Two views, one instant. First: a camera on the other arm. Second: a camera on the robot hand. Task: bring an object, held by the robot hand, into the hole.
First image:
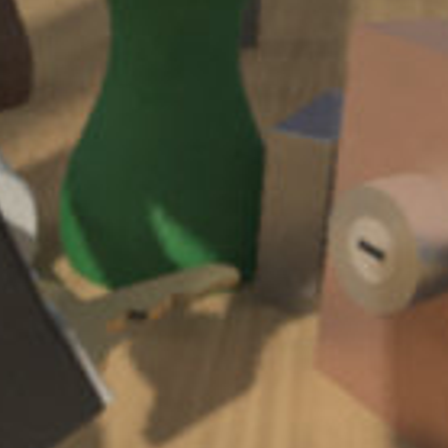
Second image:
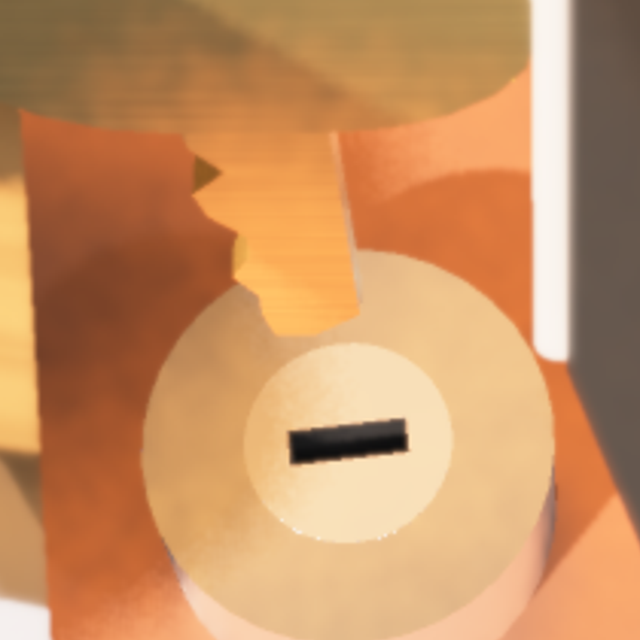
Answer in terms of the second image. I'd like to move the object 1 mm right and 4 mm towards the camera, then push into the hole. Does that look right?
Not yet. That move goes the wrong way. Twist the object 7 deg counterclockwise, as seen from its tail end. Shift the object 1 mm right and 4 mm away from the camera. Then slide it straight in.
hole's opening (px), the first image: [371, 250]
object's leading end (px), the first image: [234, 275]
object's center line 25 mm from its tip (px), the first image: [106, 314]
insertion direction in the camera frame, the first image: [0.81, -0.24, 0.53]
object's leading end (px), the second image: [296, 317]
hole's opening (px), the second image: [348, 441]
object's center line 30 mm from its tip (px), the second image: [245, 82]
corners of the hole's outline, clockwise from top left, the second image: [287, 431], [405, 417], [409, 452], [290, 466]
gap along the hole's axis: 34 mm
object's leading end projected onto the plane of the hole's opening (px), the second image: [337, 500]
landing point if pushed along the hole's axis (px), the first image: [377, 235]
